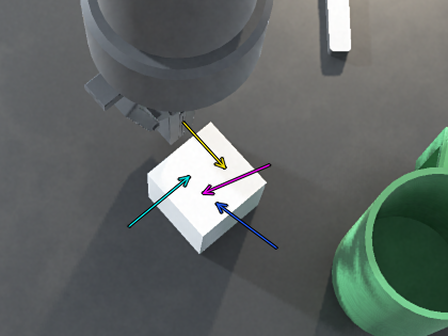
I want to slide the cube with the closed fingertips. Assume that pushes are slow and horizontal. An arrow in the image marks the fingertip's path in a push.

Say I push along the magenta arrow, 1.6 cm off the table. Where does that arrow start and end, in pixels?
From (269, 164) to (203, 193)

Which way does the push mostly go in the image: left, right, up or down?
left

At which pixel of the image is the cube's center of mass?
(205, 190)

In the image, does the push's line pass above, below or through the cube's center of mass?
Through it

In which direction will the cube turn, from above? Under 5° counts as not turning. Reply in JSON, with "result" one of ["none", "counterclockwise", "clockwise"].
{"result": "none"}
